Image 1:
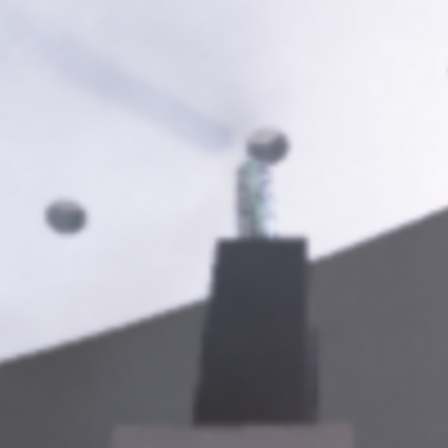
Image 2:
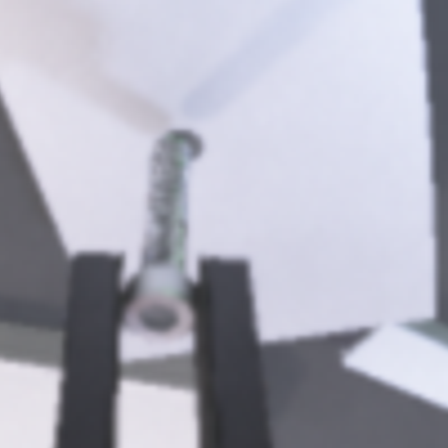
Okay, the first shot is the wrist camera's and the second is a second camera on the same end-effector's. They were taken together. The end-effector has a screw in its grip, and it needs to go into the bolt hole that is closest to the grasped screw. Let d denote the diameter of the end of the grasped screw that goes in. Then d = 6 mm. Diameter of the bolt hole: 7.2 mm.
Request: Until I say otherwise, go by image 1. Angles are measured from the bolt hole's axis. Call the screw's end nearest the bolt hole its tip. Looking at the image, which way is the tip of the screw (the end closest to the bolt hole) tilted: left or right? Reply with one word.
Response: right
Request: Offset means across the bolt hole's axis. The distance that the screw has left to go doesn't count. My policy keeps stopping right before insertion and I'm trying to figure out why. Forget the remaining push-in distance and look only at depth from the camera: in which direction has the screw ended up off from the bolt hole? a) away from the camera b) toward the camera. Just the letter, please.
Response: a
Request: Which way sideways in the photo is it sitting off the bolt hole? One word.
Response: left
